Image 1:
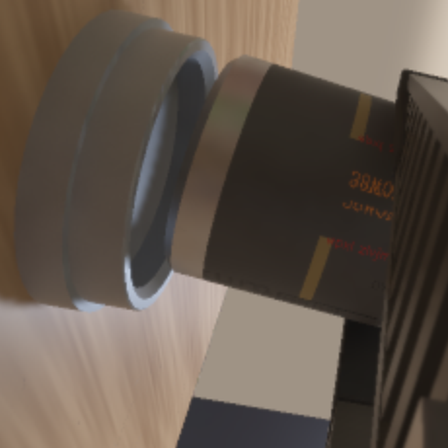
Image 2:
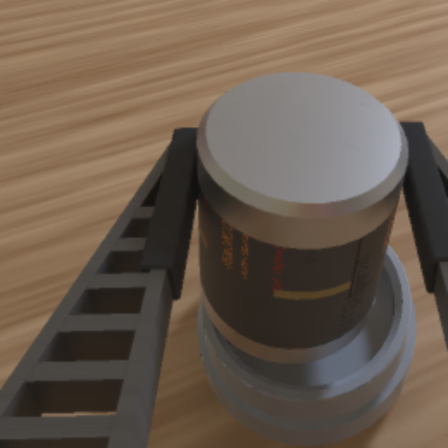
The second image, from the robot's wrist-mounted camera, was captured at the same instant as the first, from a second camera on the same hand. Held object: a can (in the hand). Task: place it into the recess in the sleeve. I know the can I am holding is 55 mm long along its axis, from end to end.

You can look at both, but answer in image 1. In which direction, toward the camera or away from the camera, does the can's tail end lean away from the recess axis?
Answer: Away
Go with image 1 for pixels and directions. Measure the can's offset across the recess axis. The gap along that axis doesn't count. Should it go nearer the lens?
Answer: No
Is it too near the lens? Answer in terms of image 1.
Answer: Yes
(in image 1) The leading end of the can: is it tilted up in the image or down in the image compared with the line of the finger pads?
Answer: Up
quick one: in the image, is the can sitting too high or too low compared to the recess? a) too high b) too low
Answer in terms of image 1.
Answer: a
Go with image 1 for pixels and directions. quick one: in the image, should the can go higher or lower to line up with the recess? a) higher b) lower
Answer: b
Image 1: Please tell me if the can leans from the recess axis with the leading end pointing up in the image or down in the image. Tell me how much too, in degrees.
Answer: Up, 5 deg
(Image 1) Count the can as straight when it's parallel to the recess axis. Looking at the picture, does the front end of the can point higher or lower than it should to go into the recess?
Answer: higher
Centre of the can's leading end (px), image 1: [203, 159]
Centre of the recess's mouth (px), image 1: [179, 173]
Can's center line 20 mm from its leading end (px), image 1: [294, 186]
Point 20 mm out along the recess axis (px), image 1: [270, 192]
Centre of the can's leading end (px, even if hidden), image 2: [287, 279]
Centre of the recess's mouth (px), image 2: [305, 288]
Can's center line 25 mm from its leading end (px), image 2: [294, 218]
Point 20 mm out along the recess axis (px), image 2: [304, 242]
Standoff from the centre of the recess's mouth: 4.9 mm
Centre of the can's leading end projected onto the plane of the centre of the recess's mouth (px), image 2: [288, 290]
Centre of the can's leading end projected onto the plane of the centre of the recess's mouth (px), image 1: [180, 154]
